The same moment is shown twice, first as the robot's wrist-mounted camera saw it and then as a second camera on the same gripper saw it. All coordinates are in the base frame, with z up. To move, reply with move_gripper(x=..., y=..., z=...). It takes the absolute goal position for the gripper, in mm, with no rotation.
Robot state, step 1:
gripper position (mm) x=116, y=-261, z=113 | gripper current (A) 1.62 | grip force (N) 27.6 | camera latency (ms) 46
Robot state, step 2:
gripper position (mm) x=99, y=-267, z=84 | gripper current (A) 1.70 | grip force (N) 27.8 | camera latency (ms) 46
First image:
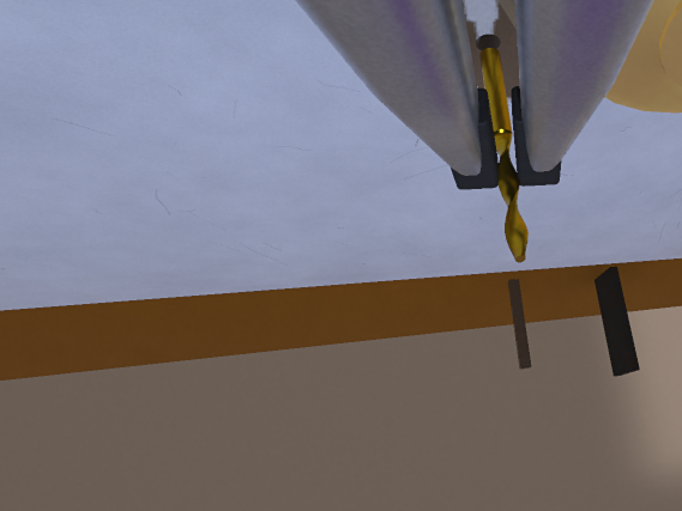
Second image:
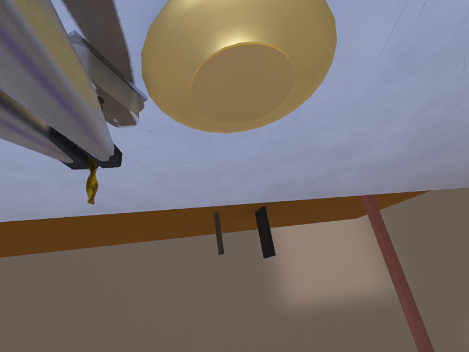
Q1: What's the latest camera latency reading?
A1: 46 ms
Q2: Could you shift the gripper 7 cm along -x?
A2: move_gripper(x=29, y=-267, z=84)
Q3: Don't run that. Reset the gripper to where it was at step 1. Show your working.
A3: Now at x=99, y=-267, z=84
Move by x=17, y=6, z=29
x: 99 + 17 = 116
y: -267 + 6 = -261
z: 84 + 29 = 113
=> move_gripper(x=116, y=-261, z=113)
